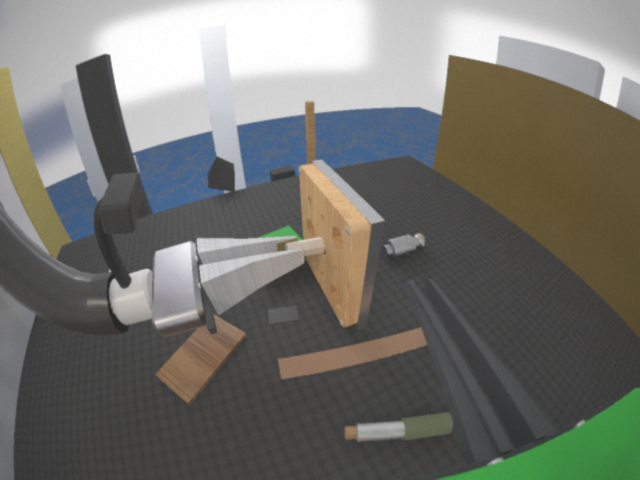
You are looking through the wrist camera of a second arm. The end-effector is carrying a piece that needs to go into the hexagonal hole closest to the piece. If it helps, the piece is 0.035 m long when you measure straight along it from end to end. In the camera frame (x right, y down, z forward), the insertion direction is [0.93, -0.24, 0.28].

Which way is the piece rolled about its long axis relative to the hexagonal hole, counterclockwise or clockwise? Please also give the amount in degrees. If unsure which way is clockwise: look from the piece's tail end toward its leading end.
Can't tell exactly from this view: somewhere between 25° clockwise and 4° counterclockwise. A closer look or another angle would help.
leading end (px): (322, 244)
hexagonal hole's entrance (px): (322, 248)
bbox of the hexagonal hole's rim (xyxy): [319, 241, 325, 256]
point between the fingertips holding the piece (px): (300, 249)
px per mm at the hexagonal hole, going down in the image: 1.0
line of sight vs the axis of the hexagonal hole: 74°
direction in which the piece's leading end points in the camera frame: [0.93, -0.17, 0.31]
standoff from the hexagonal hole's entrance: 0.7 mm
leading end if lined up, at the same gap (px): (322, 249)
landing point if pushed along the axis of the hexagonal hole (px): (322, 244)
